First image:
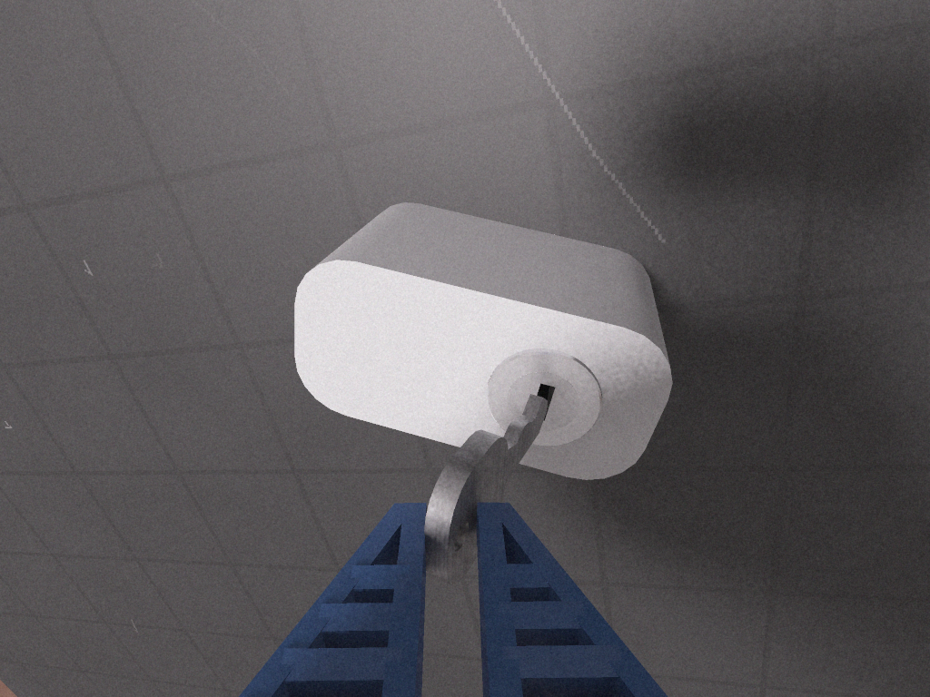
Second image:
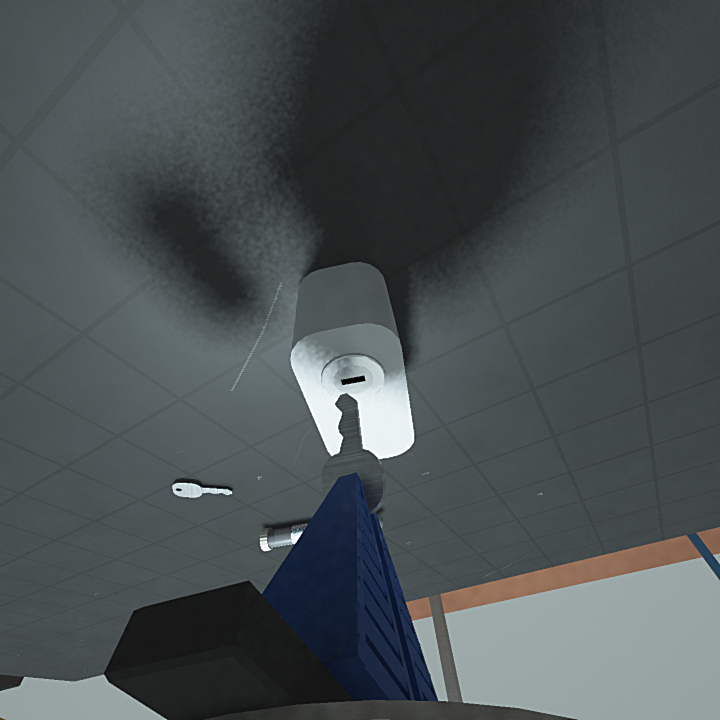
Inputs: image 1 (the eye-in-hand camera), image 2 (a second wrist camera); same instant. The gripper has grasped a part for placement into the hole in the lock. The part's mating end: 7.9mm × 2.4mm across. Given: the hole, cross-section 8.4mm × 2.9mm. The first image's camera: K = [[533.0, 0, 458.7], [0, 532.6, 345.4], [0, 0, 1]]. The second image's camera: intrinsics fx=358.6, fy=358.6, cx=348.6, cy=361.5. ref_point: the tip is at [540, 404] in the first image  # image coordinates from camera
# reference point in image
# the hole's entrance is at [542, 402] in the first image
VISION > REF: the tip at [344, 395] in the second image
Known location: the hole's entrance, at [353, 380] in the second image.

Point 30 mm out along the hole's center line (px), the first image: [525, 521]
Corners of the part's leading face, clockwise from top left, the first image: [535, 397], [547, 401], [546, 412], [534, 408]
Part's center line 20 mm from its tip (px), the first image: [495, 468]
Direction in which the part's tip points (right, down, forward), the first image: [0.47, -0.39, 0.79]
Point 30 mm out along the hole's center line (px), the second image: [359, 454]
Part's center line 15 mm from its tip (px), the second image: [348, 437]
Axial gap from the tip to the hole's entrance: 6 mm
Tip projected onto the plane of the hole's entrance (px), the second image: [344, 383]
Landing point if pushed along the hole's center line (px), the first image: [543, 387]
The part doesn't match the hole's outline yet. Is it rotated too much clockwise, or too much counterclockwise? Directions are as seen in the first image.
It's rotated too much counterclockwise.
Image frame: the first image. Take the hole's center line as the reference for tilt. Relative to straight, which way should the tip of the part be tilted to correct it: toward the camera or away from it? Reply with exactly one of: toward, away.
toward
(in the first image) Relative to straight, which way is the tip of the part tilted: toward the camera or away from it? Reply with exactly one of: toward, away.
away
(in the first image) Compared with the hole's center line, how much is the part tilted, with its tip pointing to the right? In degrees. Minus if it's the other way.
15
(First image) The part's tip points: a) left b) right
b
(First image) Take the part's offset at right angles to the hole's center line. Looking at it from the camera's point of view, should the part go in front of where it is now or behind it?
behind
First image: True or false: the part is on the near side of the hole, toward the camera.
True
